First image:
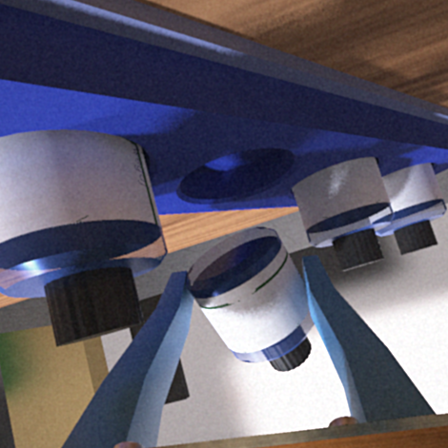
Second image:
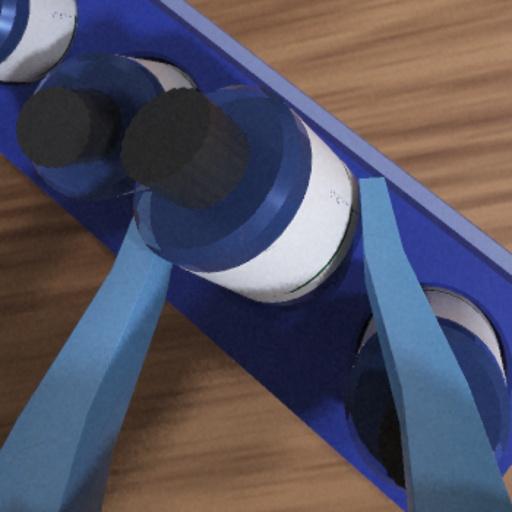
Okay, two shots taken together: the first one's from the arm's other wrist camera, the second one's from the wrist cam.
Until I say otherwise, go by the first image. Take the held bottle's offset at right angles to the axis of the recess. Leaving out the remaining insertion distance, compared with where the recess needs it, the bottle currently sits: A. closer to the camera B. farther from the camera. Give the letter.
B
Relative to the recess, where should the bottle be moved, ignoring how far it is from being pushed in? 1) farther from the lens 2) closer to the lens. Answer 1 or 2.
2
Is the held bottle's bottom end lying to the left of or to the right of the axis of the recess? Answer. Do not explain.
Left
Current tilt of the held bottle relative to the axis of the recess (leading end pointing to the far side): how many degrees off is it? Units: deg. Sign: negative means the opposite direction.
-28
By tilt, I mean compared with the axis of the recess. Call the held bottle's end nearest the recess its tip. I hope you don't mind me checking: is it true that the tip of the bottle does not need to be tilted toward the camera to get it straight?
Yes
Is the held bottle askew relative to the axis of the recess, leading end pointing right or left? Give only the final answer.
Left
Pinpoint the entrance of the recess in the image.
(239, 180)
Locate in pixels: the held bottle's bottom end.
(227, 252)
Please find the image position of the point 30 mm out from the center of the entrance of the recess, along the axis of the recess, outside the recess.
(266, 274)
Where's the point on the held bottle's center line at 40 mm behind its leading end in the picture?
(284, 342)
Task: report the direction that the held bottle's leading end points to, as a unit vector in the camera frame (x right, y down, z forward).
[-0.46, -0.81, -0.37]
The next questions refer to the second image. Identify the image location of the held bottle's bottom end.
(295, 225)
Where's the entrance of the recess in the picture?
(276, 239)
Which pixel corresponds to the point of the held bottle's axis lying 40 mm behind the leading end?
(186, 148)
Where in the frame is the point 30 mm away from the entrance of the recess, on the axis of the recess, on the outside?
(234, 270)
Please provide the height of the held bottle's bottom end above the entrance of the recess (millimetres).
19.2 mm
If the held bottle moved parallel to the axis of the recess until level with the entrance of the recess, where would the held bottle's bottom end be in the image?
(314, 211)
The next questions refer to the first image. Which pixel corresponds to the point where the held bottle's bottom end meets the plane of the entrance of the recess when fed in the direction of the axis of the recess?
(211, 195)
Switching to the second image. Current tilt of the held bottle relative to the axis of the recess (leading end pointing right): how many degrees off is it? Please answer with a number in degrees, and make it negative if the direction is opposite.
+14
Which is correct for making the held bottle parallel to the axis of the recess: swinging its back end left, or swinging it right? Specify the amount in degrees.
Right, 14 degrees
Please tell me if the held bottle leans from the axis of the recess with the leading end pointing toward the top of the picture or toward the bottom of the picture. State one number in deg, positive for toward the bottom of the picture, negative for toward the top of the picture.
+27
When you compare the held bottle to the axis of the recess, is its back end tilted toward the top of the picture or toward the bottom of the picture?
Up
